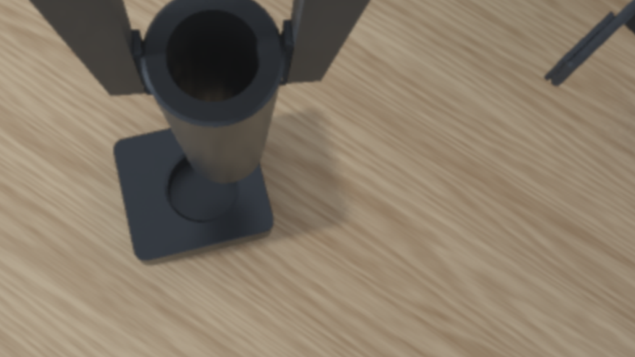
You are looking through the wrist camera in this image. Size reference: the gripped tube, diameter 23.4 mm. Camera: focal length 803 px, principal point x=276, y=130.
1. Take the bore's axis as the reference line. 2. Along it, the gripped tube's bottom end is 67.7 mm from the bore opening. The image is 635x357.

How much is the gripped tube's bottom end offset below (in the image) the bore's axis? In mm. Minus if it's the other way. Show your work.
Leading end at x=224, y=143, bore at x=202, y=185
Gap along the axis ≈ 67.7 mm
Pushed straight in, it lands at x=227, y=190
Its miss has a component of 5.4 px down in the image
Scale that way ≈ 2.6 px/mm
Offset = 5.4 / 2.6 = 2.1 mm
Answer: 2.1

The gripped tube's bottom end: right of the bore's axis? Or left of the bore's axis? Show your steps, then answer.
Leading end at x=224, y=143, bore at x=202, y=185
Gap along the axis ≈ 67.7 mm
Pushed straight in, it lands at x=227, y=190
Its miss has a component of 25.4 px right
Scale that way ≈ 2.66 px/mm
Offset = 25.4 / 2.66 = 9.5 mm
Answer: Right

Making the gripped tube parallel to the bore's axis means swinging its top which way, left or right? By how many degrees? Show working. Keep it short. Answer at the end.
Leading end at x=224, y=143
50 mm back along its center line: x=221, y=115
If it were straight, that would be at x=221, y=88
The difference has a component of 0.0 px left
At about 4.26 px/mm, that's 0.0 / 4.26 = 0.0 mm
Its top leans asin(0.0 / 50) = 0° that way
Answer: 0°

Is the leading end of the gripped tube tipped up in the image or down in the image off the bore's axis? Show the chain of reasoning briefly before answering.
Leading end at x=224, y=143
50 mm back along its center line: x=221, y=115
If it were straight, that would be at x=221, y=88
The difference has a component of 27.0 px down in the image
At about 4.04 px/mm, that's 27.0 / 4.04 = 6.7 mm
Its top leans asin(6.7 / 50) = 8° that way, so its leading end points up in the image
Answer: Up

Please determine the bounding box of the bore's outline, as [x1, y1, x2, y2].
[167, 151, 236, 219]

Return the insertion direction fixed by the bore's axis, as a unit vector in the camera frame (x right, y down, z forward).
[-0.05, 0.28, 0.96]
